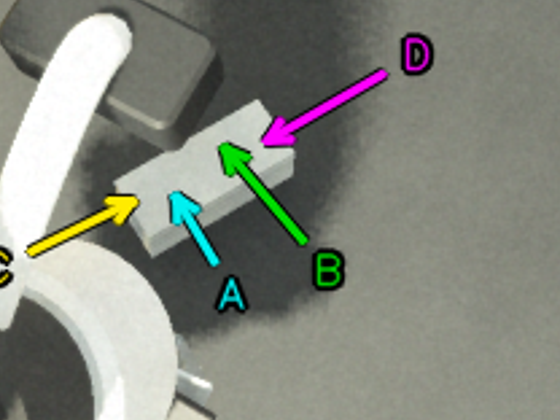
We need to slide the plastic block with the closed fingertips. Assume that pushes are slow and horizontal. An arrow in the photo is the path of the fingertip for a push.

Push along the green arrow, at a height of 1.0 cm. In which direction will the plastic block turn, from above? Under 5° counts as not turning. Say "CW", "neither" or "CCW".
CCW
